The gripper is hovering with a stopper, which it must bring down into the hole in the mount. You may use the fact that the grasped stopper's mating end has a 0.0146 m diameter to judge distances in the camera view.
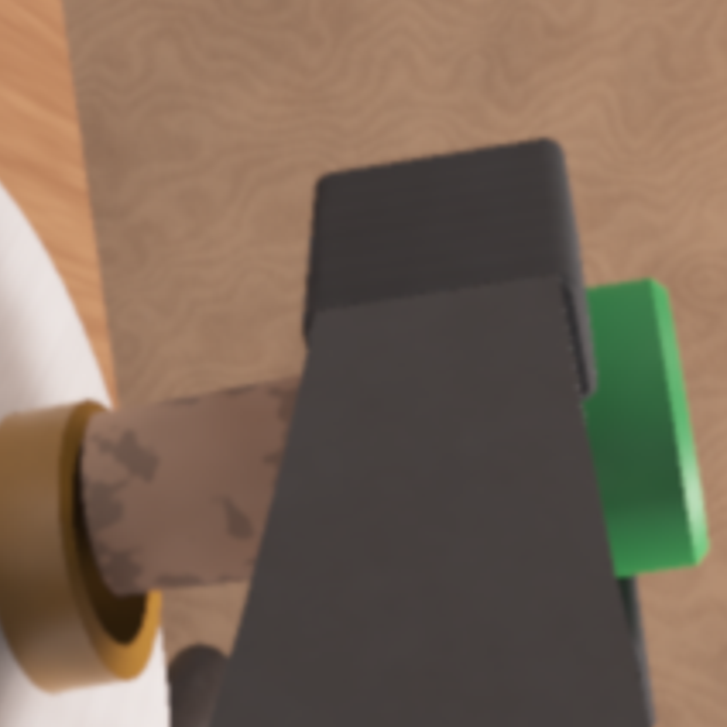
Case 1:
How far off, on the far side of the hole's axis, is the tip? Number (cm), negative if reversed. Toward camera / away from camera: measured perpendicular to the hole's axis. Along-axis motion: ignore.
-0.1

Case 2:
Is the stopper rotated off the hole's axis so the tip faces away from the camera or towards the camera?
Towards

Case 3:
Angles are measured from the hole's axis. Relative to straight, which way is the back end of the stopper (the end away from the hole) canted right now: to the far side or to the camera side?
Far side

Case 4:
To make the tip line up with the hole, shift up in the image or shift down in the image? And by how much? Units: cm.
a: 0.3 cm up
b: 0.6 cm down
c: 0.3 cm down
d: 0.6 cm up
c

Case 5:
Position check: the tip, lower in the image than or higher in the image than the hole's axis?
Higher

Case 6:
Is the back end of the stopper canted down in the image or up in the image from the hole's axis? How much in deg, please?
2.0° down

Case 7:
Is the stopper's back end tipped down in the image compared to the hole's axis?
Yes

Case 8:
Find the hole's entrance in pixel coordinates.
(112, 538)

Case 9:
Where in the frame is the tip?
(110, 503)

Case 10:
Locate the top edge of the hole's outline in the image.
(95, 432)

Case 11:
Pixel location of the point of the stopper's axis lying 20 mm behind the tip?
(382, 463)

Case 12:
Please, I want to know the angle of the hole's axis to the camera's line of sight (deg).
70.9

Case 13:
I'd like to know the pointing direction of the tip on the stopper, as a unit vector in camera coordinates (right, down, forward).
[-0.98, 0.16, 0.10]

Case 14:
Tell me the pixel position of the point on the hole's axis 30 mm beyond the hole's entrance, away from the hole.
(515, 465)

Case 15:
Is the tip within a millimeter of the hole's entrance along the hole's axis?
Yes

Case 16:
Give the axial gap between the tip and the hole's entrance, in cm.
0.1

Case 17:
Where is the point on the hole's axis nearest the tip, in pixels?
(120, 536)

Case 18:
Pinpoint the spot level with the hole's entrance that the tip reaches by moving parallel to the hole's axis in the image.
(102, 504)

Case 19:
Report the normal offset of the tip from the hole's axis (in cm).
0.3
